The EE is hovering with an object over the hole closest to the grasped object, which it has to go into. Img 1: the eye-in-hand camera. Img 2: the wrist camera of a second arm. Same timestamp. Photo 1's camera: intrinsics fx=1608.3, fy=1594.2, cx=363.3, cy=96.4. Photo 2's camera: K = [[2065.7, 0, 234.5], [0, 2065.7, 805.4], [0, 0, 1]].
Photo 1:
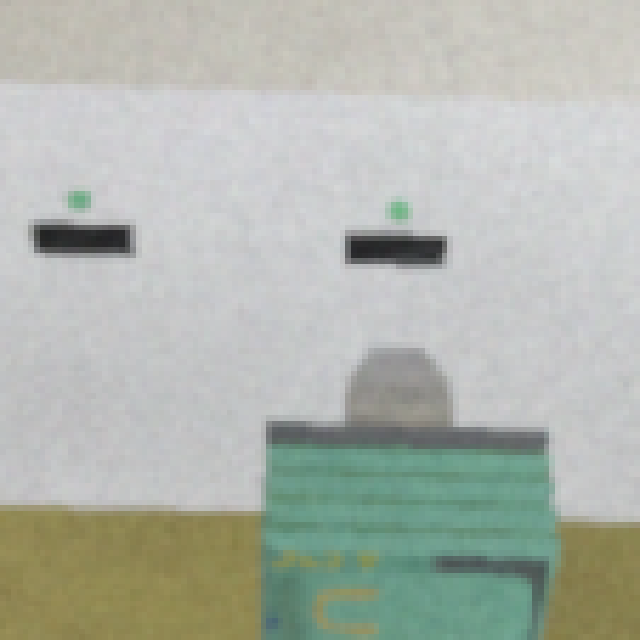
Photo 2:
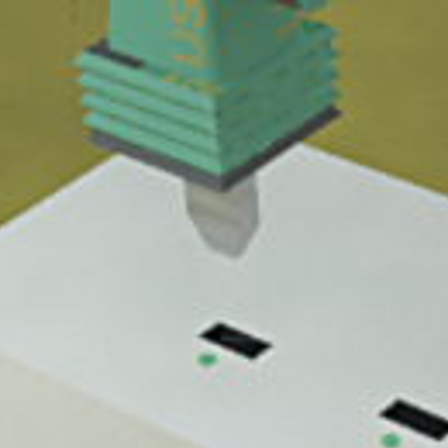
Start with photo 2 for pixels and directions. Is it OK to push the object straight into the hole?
Yes. It's lined up and straight, so guide it straight in.
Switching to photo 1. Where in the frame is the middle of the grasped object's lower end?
(397, 354)
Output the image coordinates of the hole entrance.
(395, 249)
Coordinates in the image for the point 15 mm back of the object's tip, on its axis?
(400, 516)
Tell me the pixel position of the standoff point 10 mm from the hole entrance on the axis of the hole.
(398, 340)
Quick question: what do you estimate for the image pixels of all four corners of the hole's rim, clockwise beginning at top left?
(346, 232), (448, 235), (444, 266), (344, 263)
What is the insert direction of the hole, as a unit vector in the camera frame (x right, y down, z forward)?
[0.00, -0.64, 0.77]
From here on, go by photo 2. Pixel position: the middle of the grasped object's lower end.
(226, 251)
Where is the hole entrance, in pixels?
(235, 340)
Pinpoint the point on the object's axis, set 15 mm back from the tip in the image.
(213, 121)
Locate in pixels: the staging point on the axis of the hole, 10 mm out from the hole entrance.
(227, 262)
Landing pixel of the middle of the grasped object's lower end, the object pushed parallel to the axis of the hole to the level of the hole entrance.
(236, 341)
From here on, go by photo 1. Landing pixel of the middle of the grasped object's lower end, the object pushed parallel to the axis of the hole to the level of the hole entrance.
(394, 249)
